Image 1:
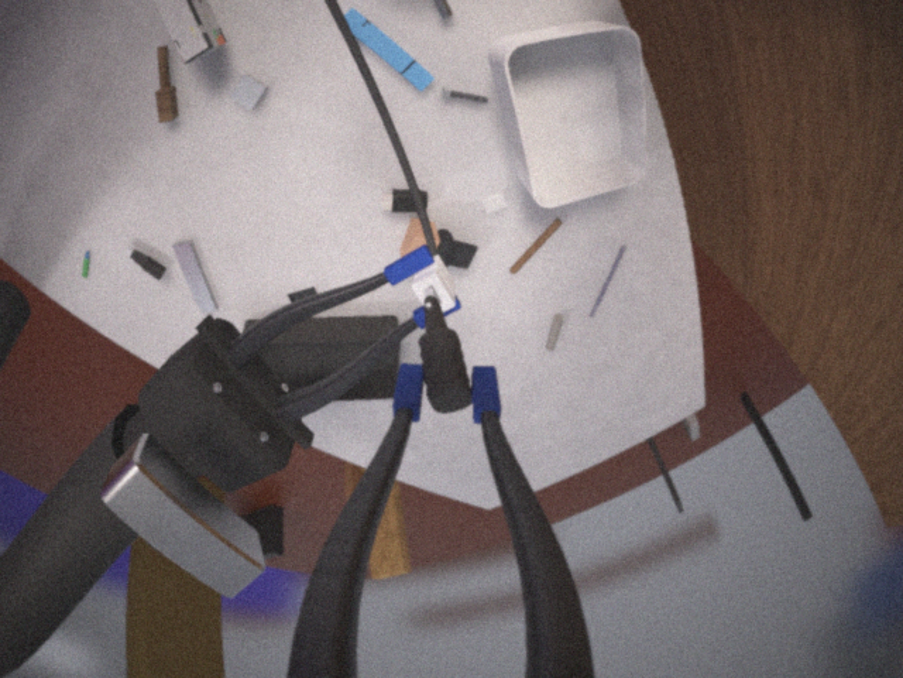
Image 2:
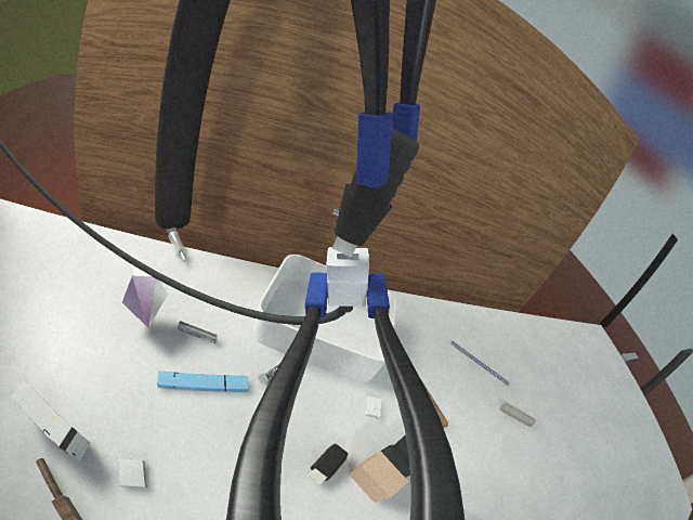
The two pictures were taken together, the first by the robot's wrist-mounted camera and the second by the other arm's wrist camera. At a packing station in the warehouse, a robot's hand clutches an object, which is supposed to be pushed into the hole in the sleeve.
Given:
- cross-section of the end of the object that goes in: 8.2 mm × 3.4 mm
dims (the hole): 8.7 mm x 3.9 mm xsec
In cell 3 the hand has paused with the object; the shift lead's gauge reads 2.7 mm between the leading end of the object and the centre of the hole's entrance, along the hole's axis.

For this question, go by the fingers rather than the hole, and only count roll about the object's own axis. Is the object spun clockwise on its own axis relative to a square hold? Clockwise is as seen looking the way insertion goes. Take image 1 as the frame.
no
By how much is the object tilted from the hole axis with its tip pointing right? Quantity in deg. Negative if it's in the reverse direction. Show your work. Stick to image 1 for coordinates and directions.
Tip at (430, 294)
30 mm back along its center line: (441, 354)
If it were straight, that would be at (425, 333)
The difference has a component of 19.5 px right
At about 3.01 px/mm, that's 19.5 / 3.01 = 6.5 mm
Its back end leans asin(6.5 / 30) = 13° that way, so its tip points left
Answer: -13
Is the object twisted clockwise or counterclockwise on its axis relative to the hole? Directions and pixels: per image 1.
clockwise
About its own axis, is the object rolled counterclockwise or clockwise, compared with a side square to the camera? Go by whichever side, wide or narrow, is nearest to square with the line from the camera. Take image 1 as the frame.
counterclockwise
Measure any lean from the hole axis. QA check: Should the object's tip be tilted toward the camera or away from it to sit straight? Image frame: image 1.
The tip should be tilted 17° away from the camera.
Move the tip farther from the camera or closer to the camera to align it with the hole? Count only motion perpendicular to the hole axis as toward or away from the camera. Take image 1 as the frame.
farther
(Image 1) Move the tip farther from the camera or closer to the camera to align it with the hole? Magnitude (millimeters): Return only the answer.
farther, 1.7 mm
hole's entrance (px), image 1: (433, 296)
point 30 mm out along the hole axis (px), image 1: (428, 334)
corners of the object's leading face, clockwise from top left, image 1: (423, 289), (431, 286), (437, 300), (429, 302)
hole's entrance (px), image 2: (347, 256)
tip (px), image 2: (342, 250)
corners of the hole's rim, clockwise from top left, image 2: (336, 253), (359, 253), (359, 259), (336, 259)
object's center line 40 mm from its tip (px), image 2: (386, 158)
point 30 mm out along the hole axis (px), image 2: (349, 186)
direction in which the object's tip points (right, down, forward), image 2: [-0.37, 0.73, 0.57]
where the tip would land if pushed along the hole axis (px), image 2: (342, 256)
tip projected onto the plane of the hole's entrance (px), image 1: (430, 291)
